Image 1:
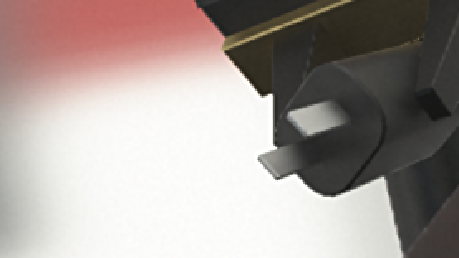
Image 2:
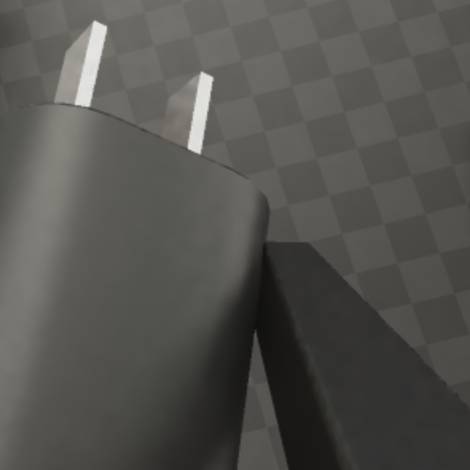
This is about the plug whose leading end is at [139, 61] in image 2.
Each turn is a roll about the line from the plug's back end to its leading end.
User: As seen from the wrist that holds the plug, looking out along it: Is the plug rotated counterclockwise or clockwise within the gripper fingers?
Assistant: Clockwise
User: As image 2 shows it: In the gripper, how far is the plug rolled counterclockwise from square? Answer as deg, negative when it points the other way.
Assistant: -28
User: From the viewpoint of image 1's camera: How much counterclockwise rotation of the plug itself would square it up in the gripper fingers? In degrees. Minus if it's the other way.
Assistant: -28
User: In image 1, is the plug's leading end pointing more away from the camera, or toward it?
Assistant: Toward
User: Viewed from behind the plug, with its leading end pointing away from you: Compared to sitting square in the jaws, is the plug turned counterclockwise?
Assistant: No
